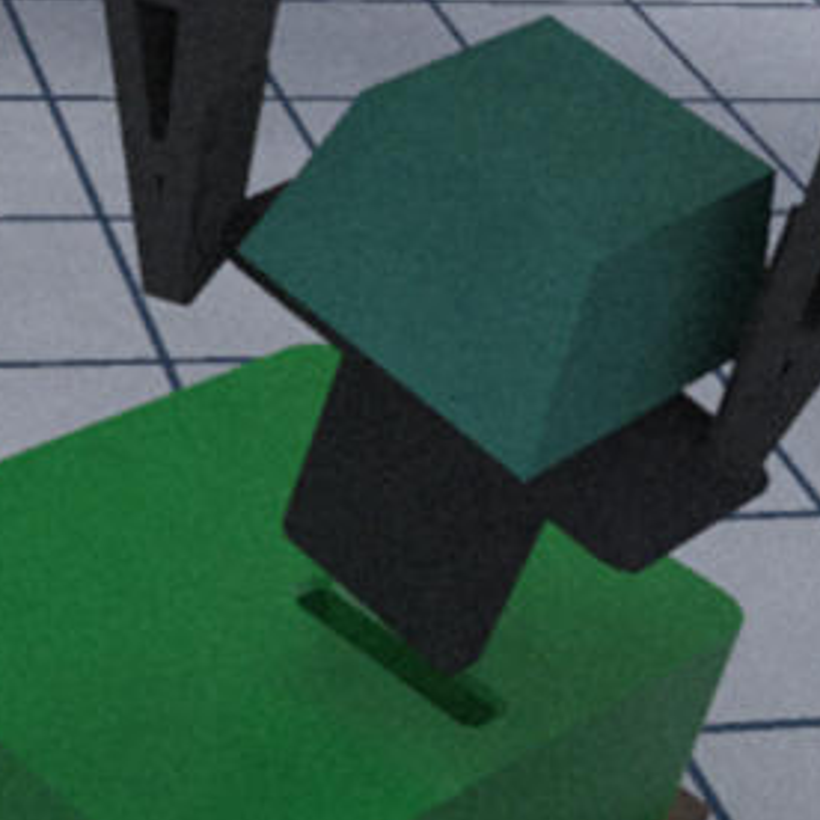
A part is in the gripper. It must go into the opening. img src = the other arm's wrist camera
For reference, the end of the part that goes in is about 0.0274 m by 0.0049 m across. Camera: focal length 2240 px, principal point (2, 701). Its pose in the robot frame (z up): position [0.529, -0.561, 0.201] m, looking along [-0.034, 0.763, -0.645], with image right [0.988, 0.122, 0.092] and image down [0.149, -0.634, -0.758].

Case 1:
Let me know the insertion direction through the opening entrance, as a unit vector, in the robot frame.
[0.00, 0.00, -1.00]
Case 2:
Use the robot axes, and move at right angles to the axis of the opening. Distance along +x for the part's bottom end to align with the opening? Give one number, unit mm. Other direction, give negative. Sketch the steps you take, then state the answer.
Move right ≈ 3.6 mm, along [0.99, -0.16, 0.00]
Move to the far side ≈ 5.7 mm, along [0.16, 0.99, 0.00]
x: 3.6 × 0.99 + 5.7 × 0.16 = 4.5 mm
Answer: 4.5
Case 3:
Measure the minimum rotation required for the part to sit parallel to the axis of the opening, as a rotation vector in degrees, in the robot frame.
[-8, -5, 0]
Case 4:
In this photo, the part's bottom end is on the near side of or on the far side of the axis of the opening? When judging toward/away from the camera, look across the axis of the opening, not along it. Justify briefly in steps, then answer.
Tip at (375, 595), opening at (395, 648)
Gap along the axis ≈ 10.7 mm
Pushed straight in, it lands at (356, 670)
Its miss has a component of 30.3 px to the near side
Scale that way ≈ 5.33 px/mm
Offset = 30.3 / 5.33 = 5.7 mm
Answer: near side
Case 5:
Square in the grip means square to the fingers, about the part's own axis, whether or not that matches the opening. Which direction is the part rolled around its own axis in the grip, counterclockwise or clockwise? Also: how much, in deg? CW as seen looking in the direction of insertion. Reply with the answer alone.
clockwise, 24°
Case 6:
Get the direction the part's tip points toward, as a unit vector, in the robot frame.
[-0.09, 0.13, -0.99]
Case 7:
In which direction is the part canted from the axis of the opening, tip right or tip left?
left
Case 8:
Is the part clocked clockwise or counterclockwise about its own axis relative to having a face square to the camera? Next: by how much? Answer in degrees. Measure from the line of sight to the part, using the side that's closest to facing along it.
clockwise, 27°
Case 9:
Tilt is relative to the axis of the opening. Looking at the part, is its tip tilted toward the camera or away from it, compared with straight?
away
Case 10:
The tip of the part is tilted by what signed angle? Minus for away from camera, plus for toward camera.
-7°
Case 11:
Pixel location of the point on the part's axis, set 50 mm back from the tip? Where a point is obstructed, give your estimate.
(528, 229)
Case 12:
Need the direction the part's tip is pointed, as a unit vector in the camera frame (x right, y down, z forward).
[-0.16, 0.65, 0.74]
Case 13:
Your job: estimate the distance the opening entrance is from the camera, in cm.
26.1 cm
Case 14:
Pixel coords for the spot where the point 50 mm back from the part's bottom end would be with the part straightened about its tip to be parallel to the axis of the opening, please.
(479, 184)
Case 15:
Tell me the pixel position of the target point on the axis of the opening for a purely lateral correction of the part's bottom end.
(415, 574)
